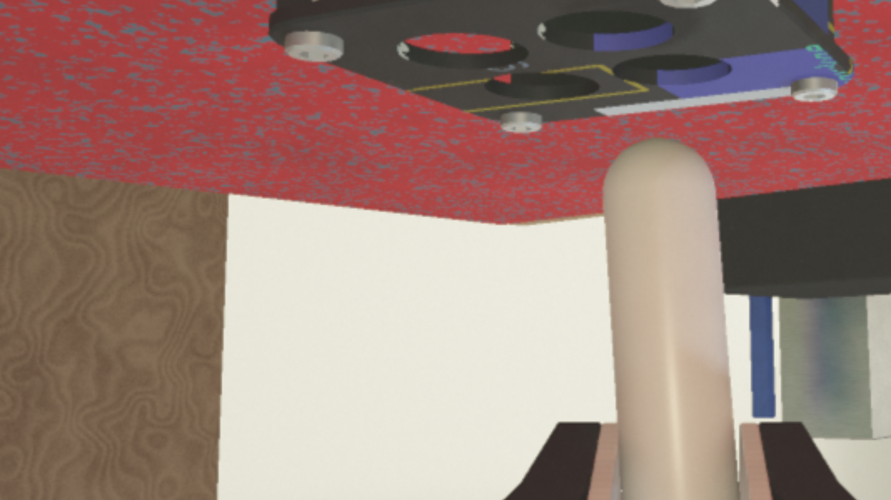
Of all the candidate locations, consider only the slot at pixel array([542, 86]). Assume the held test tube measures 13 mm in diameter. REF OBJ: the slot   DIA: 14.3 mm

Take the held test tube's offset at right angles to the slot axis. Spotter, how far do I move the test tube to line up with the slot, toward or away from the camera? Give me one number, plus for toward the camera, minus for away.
-9 mm

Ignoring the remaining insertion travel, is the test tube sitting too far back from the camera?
No.

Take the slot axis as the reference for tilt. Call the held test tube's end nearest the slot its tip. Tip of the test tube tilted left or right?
Left

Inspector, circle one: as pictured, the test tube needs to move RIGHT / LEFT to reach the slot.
Left

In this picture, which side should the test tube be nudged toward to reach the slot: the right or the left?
It should be nudged toward the left.

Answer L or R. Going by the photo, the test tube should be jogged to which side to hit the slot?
L

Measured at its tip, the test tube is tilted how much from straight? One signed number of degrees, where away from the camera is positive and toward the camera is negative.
+2.0°
